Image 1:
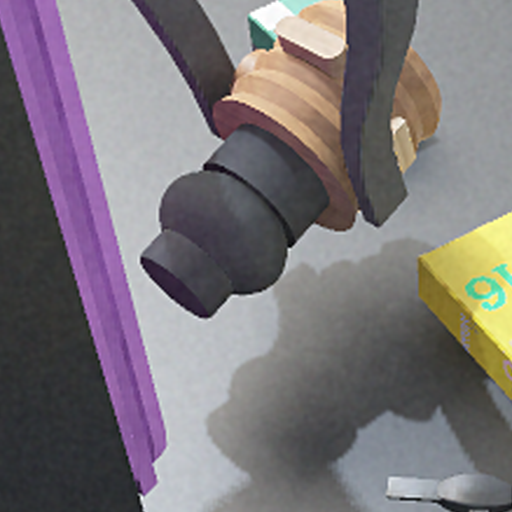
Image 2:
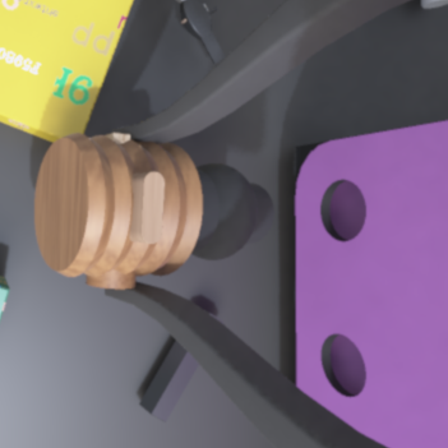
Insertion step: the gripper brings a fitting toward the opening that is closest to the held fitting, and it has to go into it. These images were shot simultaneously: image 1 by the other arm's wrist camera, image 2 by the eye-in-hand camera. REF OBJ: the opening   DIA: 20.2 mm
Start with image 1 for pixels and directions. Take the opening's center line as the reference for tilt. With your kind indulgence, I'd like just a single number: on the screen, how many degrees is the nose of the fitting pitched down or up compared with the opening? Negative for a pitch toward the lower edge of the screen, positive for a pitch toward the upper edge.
-5°
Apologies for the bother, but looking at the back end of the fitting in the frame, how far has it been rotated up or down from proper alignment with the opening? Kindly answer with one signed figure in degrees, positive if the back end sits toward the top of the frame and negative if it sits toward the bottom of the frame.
+5°
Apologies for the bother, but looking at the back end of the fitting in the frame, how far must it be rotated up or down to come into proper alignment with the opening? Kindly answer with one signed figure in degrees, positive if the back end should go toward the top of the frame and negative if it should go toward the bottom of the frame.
-5°
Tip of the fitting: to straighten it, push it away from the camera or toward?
Toward
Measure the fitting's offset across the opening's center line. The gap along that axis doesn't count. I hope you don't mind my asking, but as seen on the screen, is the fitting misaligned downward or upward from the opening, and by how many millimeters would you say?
Downward, 3 mm
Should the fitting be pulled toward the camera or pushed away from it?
pulled
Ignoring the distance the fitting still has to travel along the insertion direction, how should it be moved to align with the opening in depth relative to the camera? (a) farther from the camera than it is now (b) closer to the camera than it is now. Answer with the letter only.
b
